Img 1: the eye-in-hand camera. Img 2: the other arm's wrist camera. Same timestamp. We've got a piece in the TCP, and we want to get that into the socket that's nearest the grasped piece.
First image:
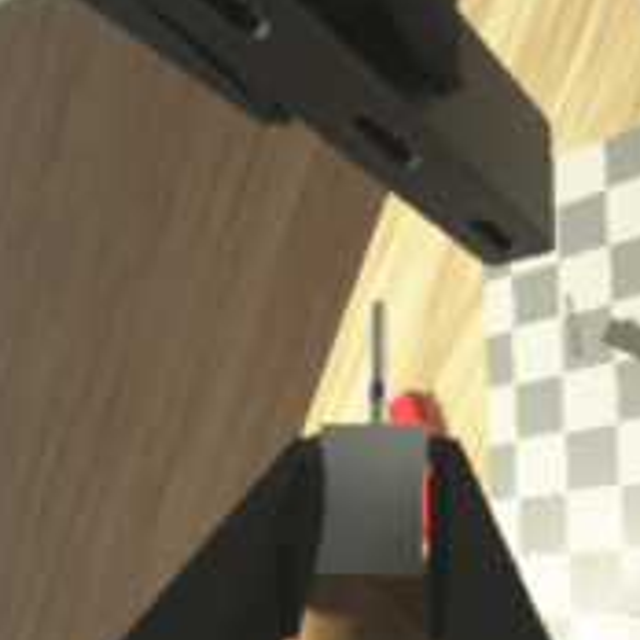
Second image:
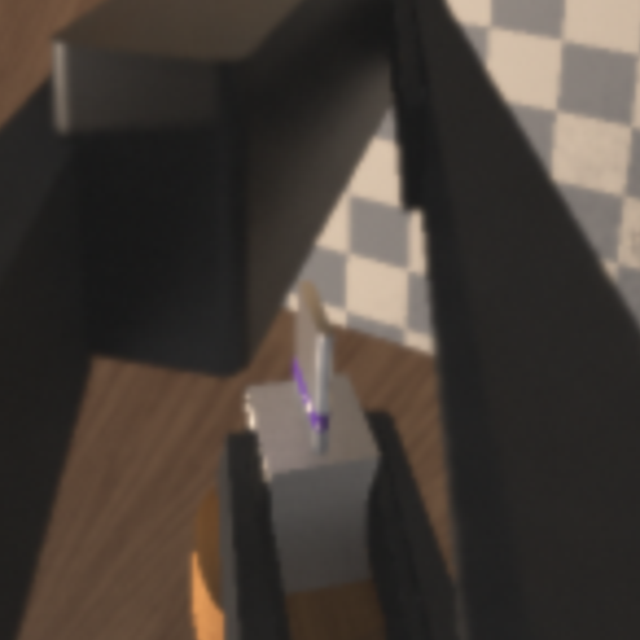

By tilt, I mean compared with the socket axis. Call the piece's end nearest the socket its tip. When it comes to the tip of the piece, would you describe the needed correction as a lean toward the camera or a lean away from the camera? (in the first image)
Away

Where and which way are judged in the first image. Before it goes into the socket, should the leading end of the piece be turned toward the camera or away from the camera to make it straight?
away

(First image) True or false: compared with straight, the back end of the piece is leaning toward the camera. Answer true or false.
false
